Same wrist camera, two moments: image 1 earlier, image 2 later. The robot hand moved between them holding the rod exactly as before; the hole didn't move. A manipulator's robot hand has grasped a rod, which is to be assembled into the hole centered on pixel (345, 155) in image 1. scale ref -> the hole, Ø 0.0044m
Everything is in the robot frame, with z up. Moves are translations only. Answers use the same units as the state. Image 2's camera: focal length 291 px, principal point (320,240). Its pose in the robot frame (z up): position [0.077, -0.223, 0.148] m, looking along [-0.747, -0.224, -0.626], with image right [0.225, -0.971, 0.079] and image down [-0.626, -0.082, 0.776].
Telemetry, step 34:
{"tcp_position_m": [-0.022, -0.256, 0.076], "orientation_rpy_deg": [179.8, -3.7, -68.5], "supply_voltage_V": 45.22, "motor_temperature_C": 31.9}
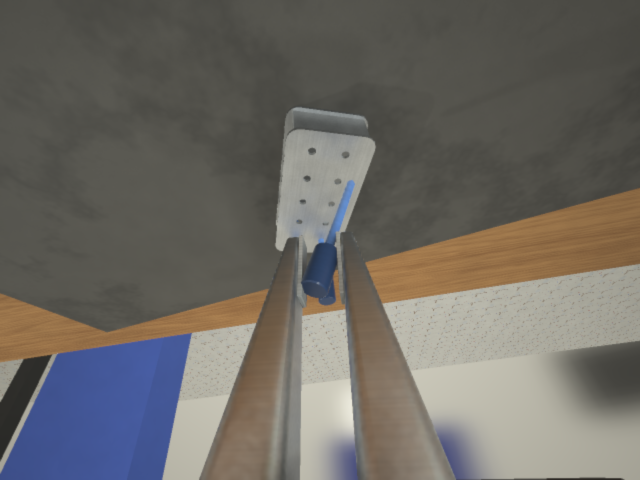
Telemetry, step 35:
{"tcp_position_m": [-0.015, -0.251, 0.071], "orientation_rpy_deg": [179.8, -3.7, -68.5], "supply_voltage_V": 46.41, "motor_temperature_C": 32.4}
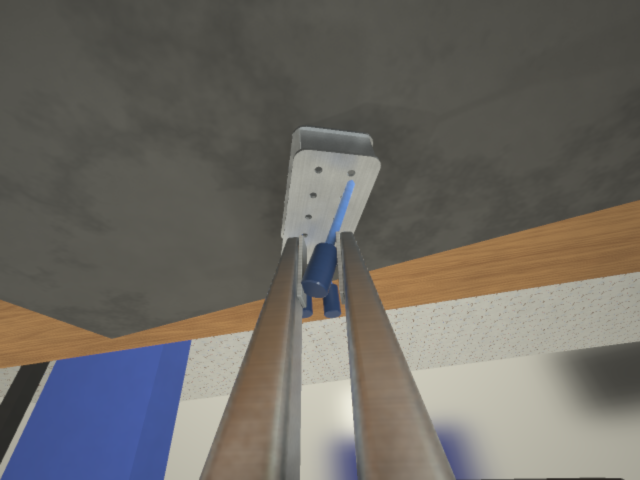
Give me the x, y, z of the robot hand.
[-0.015, -0.251, 0.071]
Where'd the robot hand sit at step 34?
[-0.022, -0.256, 0.076]
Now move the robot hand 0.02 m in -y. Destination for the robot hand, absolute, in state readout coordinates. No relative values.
[-0.015, -0.271, 0.071]
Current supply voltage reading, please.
46.41 V
